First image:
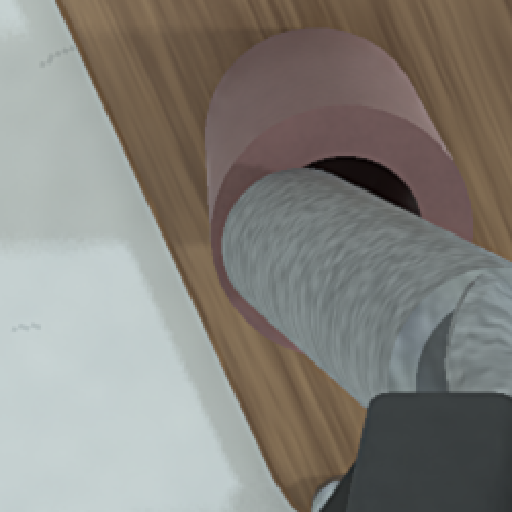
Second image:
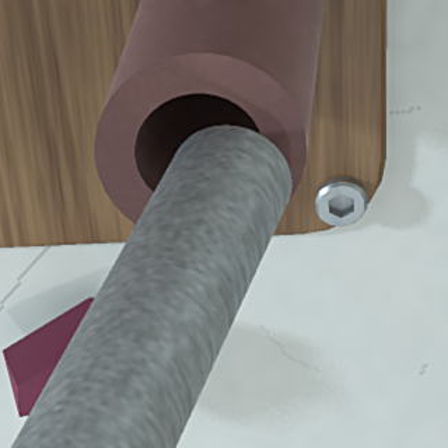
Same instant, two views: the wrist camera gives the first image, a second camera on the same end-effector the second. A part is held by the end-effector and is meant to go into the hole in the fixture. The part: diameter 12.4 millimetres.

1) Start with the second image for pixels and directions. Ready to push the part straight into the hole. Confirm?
Not yet. Swing the part's tail end 9.1° to the right and 5.7° toward the viewer, pivoting on its leading end. Move the part 4.0 mm to the left. Then slide it straight in.

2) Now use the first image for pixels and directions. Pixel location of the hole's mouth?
(343, 233)

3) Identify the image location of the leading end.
(295, 241)

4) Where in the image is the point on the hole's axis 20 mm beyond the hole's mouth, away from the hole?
(362, 300)

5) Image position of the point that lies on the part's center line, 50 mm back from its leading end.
(456, 349)

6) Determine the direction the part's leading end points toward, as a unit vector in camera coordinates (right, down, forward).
[-0.34, -0.05, 0.94]

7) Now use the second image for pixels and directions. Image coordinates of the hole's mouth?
(198, 152)

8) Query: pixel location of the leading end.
(234, 173)

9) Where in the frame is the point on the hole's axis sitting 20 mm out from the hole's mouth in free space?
(175, 251)

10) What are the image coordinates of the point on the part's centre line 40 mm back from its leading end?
(109, 417)

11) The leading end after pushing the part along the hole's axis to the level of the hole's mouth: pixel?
(236, 163)

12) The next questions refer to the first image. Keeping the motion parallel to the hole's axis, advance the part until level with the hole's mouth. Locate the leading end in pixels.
(294, 235)

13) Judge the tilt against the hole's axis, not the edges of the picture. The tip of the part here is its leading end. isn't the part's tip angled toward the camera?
no

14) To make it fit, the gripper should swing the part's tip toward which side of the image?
Right

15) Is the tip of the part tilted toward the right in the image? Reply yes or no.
no
